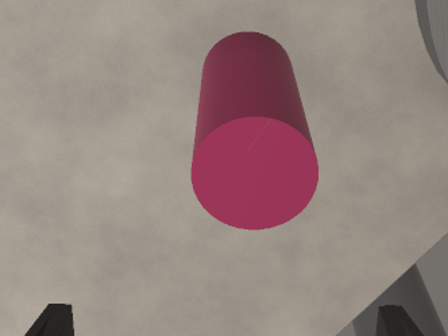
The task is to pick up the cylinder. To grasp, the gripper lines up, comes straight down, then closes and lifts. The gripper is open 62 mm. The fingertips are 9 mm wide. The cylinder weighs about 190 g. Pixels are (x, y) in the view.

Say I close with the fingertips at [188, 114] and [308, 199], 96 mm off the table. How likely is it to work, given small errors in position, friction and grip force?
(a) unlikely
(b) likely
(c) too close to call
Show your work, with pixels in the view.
Way in: clear.
The fingers overlap it by 14 mm from their tips.
Width at the pads: 48 mm
Once gripped, the pads press on it head-on.
Weight: about 190 g
Center of mass: [250, 116], 1 mm horizontally from the middle of where it's gripped
The pads can hold that.
Answer: b
